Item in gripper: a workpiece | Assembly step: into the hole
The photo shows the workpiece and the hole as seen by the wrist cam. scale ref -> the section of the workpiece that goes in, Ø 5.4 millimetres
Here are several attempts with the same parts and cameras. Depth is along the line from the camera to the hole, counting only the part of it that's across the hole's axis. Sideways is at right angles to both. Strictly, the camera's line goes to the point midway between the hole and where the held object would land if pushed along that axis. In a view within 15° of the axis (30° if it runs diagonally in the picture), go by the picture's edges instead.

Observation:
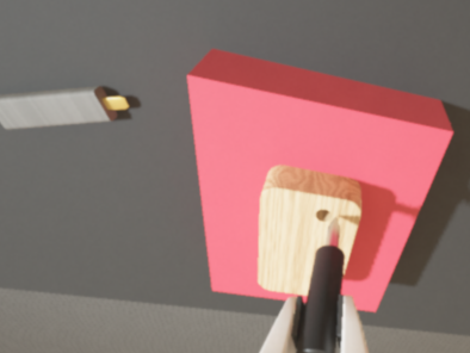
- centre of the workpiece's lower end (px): (335, 216)
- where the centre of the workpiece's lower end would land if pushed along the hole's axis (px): (336, 214)

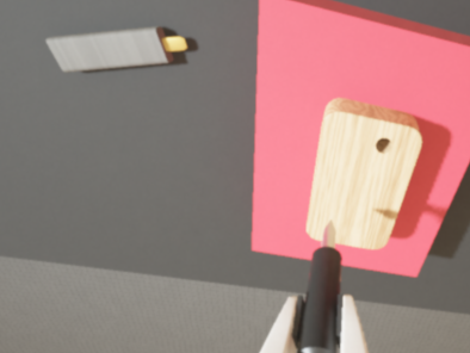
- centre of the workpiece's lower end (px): (330, 220)
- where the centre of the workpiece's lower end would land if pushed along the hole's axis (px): (333, 196)

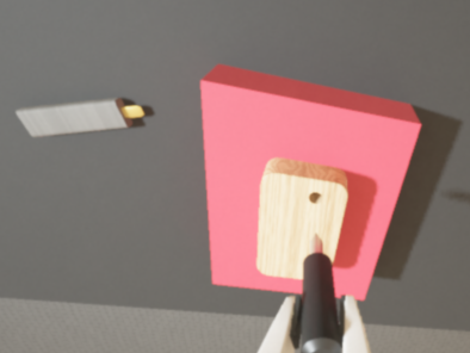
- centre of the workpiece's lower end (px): (316, 233)
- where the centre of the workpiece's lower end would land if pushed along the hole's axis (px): (318, 199)

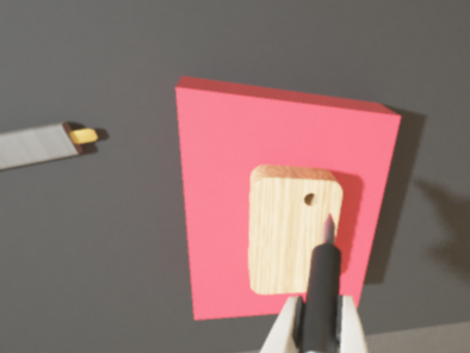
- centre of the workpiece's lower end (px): (330, 213)
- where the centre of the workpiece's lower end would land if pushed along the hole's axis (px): (317, 189)

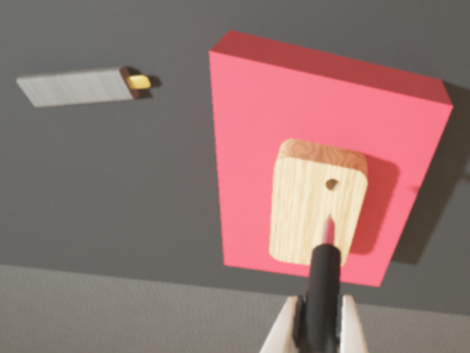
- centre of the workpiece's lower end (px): (330, 213)
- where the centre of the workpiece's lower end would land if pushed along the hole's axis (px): (332, 184)

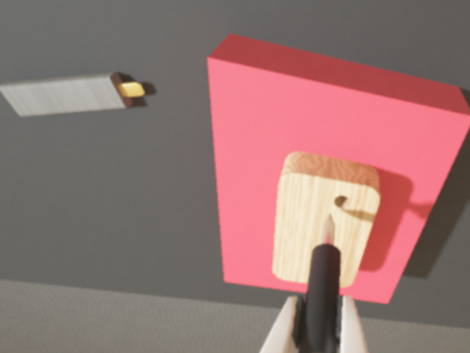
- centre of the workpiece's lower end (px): (330, 213)
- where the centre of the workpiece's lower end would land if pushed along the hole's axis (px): (330, 206)

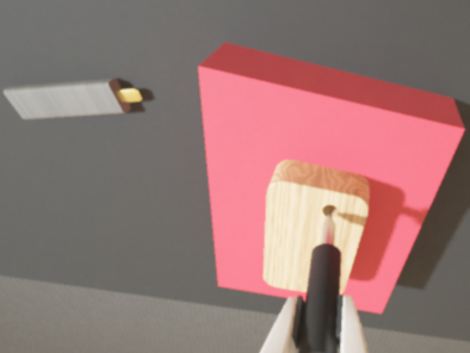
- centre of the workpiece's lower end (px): (330, 213)
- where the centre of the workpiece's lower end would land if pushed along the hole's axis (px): (330, 211)
